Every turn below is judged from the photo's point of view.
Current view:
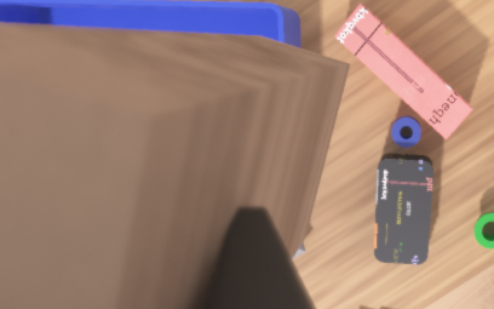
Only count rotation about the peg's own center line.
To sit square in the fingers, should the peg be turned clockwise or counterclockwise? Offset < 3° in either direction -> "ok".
Counterclockwise
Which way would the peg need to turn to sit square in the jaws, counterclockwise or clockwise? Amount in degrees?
16° counterclockwise
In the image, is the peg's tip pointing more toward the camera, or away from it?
Away
